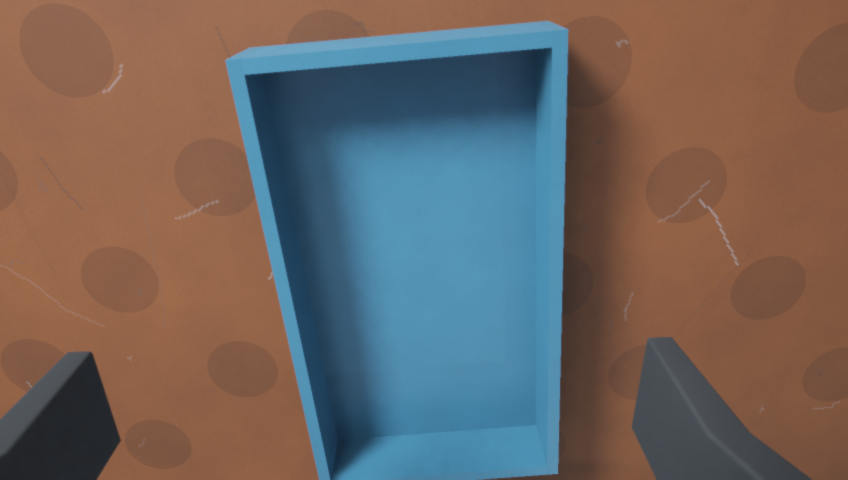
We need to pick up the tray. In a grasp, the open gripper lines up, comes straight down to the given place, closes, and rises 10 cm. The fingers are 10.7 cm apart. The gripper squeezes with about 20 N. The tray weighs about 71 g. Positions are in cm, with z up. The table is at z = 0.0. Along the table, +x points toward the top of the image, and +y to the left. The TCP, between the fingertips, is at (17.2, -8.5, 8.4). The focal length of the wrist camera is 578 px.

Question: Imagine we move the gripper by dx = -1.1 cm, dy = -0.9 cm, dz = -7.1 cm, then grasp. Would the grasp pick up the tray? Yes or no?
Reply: Yes

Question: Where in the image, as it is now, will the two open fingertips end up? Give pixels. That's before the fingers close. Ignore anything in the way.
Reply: (250, 275) and (584, 267)

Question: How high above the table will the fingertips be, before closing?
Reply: 1.3 cm

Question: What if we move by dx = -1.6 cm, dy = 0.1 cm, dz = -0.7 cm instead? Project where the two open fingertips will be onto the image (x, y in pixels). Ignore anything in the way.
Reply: (134, 432) and (610, 419)
